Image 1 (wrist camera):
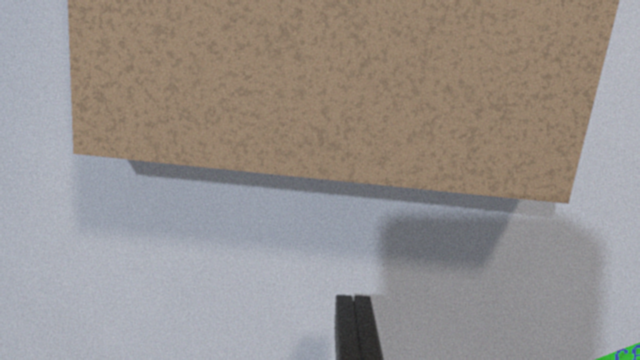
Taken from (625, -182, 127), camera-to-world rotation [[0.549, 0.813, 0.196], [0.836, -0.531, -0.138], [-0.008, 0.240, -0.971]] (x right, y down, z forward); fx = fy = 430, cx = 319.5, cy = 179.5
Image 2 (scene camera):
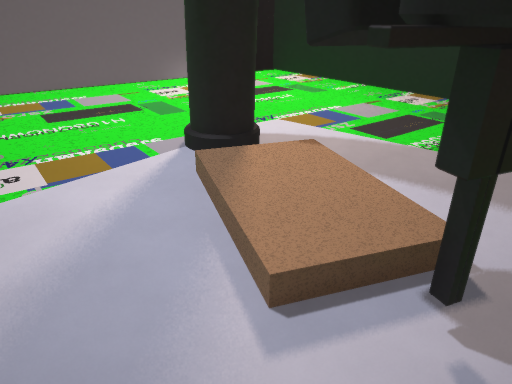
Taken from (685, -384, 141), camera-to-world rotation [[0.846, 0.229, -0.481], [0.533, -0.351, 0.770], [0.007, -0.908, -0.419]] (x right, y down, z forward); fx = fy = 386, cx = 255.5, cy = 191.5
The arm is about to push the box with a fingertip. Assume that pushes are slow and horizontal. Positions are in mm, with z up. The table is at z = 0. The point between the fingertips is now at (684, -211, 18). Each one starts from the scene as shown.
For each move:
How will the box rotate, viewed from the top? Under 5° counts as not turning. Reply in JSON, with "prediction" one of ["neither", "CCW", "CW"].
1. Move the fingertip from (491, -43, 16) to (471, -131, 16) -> {"prediction": "CCW"}
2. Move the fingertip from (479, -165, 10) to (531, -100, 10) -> {"prediction": "CW"}
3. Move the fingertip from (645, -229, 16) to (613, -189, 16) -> {"prediction": "neither"}
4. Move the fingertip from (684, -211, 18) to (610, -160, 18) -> {"prediction": "neither"}
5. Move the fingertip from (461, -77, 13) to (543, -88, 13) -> {"prediction": "CW"}
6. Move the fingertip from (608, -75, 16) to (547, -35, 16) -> {"prediction": "neither"}
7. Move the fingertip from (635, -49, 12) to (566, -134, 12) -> {"prediction": "neither"}
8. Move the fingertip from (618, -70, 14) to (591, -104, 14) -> {"prediction": "neither"}
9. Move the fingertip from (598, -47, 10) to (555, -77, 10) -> {"prediction": "CCW"}
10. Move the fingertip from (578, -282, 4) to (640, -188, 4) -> {"prediction": "CCW"}
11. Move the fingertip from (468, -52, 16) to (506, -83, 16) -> {"prediction": "neither"}
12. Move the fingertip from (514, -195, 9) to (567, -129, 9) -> {"prediction": "neither"}
